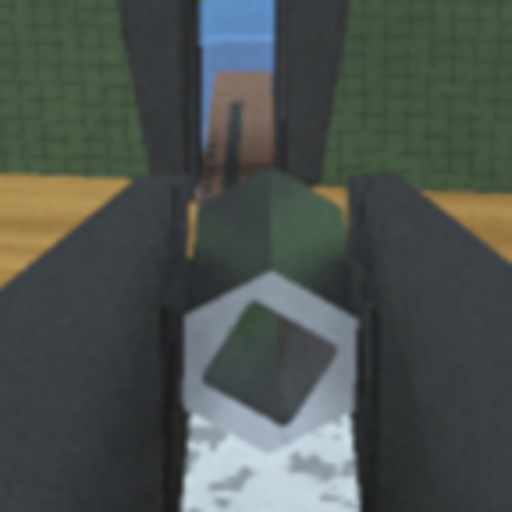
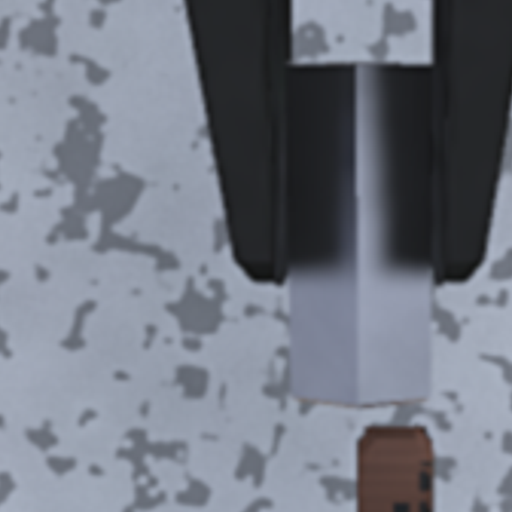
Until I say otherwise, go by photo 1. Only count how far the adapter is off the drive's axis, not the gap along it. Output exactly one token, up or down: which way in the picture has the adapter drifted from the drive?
up
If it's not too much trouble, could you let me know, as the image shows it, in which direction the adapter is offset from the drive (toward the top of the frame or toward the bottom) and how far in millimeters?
Toward the top of the frame, 1 mm
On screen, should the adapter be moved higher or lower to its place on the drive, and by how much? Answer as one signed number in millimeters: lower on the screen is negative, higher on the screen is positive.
-1 mm
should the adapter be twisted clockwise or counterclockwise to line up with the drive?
counterclockwise
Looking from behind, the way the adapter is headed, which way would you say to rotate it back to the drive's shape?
Counterclockwise.
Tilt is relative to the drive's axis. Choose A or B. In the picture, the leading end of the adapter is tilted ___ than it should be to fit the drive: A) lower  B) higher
B
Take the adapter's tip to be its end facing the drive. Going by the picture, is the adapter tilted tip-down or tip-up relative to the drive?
tip-up
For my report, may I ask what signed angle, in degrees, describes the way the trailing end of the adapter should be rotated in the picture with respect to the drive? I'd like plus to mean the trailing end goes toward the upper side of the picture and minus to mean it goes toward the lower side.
+3°
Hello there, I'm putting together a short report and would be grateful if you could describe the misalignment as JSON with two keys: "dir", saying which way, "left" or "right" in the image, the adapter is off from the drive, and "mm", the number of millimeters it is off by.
{"dir": "right", "mm": 3}
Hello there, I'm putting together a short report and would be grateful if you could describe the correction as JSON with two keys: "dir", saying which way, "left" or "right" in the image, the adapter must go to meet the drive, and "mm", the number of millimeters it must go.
{"dir": "left", "mm": 3}
